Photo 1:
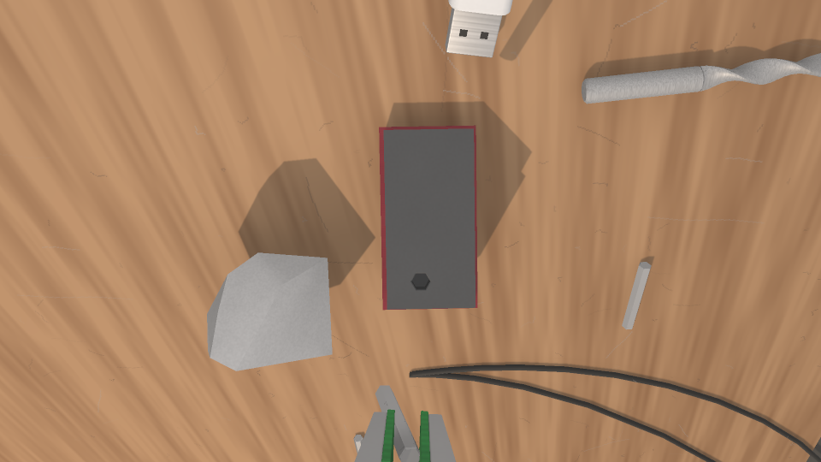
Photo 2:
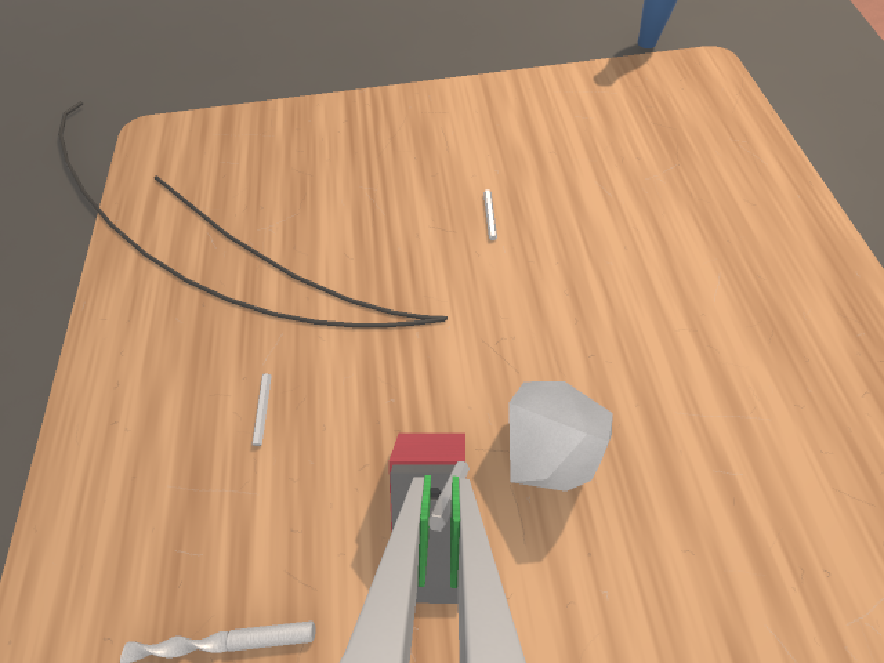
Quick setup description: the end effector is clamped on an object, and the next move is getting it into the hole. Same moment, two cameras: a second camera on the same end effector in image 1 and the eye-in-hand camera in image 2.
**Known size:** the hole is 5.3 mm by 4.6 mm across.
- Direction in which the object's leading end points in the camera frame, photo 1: [-0.19, -0.11, 0.98]
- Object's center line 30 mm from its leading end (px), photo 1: [407, 449]

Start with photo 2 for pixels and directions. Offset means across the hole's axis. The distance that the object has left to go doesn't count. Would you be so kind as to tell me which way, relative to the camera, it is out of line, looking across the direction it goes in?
Toward the camera

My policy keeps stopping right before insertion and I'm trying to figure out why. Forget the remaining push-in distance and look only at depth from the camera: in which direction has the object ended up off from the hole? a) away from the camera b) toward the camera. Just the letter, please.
b
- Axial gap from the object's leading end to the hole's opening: 28 mm
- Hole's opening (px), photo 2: [434, 494]
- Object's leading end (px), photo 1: [384, 392]

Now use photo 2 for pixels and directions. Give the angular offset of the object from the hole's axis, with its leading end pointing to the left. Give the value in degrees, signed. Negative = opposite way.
-10

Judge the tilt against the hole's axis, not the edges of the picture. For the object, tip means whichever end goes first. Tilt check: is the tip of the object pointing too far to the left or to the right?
right
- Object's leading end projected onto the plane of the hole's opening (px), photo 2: [462, 433]
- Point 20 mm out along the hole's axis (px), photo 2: [430, 524]
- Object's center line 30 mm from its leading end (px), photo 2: [439, 516]
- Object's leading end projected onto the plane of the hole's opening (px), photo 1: [386, 360]
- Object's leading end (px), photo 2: [462, 467]
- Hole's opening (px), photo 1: [420, 281]

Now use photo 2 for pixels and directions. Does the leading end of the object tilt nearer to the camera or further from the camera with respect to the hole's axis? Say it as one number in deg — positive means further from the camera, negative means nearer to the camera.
1
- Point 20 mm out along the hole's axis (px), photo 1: [423, 293]

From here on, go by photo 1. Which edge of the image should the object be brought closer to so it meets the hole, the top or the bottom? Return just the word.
top

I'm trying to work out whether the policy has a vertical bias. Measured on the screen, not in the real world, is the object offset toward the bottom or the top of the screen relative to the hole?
Bottom
